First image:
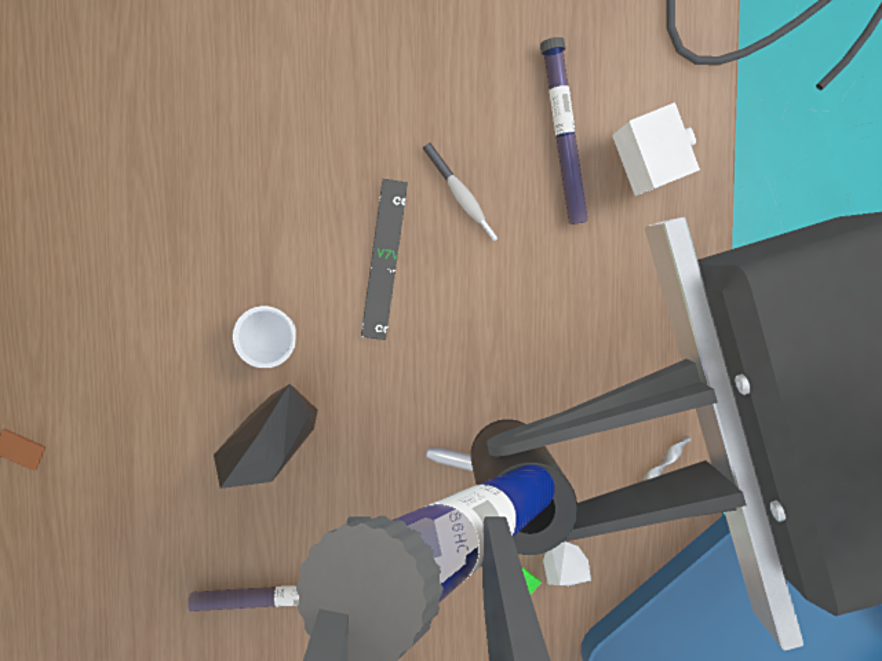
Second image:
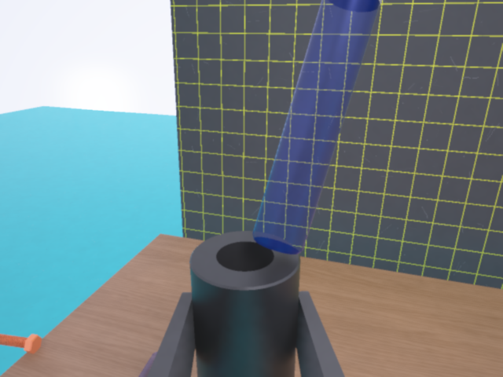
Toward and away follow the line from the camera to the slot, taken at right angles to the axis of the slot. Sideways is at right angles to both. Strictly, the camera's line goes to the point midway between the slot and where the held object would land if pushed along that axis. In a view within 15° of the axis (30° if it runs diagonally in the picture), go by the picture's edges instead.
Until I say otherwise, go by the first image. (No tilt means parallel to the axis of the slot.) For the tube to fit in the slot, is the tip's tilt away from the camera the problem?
Yes
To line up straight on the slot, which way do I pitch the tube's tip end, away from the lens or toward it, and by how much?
Toward the lens, 19°
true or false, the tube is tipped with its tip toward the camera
false
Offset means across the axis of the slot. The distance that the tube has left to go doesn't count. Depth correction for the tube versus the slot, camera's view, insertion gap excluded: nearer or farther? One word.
farther
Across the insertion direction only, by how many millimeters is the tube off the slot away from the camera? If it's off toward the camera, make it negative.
-6.6 mm
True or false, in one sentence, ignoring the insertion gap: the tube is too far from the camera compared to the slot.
False, it is not too far from the camera.
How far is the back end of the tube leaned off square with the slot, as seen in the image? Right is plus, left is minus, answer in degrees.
-12°
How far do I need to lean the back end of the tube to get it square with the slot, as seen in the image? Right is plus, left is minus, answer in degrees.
12°
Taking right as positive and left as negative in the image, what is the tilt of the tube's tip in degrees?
12°
